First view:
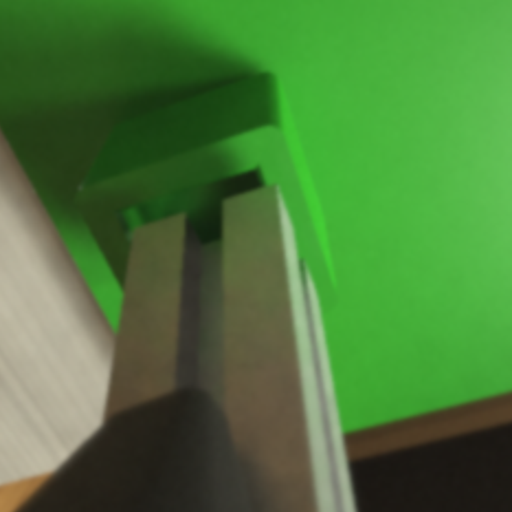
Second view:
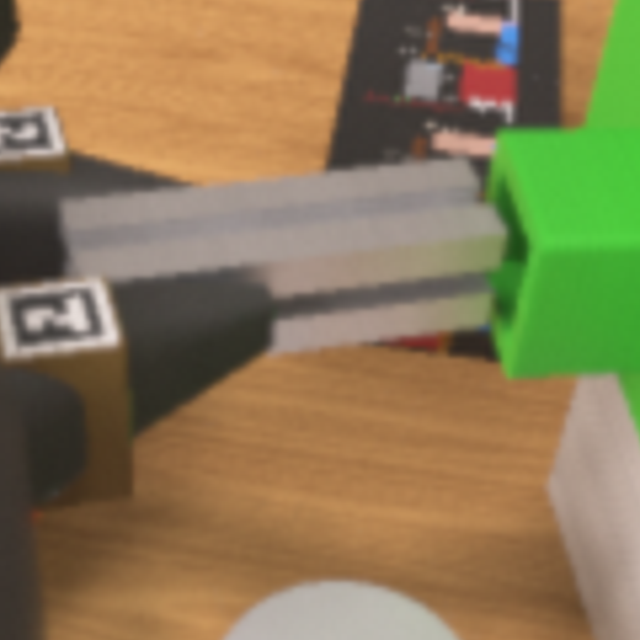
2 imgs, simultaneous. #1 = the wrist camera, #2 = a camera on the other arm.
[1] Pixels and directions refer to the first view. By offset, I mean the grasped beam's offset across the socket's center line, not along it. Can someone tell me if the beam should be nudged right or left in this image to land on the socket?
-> It should be nudged left.

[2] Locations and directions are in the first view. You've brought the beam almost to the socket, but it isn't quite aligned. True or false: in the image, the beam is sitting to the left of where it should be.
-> False

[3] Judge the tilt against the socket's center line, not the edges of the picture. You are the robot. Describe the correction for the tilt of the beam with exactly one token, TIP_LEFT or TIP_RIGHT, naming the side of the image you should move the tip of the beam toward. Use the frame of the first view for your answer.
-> TIP_RIGHT

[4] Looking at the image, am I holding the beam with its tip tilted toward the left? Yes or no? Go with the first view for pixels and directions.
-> Yes

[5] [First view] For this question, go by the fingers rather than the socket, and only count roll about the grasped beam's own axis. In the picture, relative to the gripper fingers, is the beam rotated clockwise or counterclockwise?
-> It's rotated clockwise.

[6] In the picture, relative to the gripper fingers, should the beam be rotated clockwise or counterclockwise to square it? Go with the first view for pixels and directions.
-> It should be rotated counterclockwise.

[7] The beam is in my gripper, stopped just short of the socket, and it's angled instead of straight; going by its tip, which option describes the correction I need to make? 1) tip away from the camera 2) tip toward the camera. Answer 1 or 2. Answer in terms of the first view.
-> 1

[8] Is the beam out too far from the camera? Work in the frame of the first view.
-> No

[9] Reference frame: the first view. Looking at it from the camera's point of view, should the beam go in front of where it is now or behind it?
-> behind
